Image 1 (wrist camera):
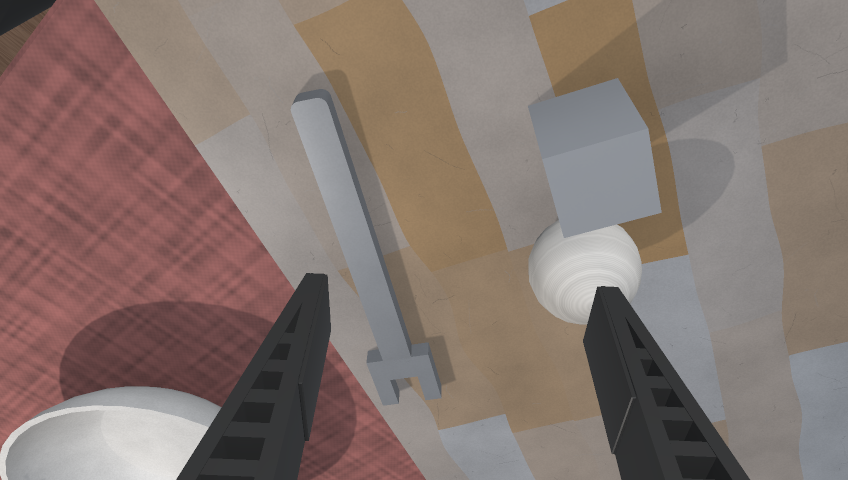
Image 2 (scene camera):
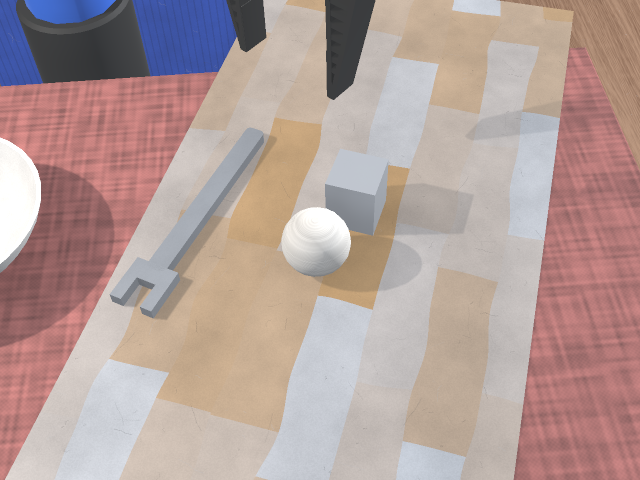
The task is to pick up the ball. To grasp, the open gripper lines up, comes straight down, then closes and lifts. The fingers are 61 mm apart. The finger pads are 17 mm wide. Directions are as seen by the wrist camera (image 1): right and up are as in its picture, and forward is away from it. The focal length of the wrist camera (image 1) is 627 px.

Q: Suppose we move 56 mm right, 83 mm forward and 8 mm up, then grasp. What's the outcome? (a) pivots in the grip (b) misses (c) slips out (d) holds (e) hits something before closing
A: d

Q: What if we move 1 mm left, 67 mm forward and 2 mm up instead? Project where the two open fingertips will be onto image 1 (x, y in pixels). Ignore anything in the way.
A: (356, 277) and (534, 285)

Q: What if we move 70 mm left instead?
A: (29, 302) and (290, 314)
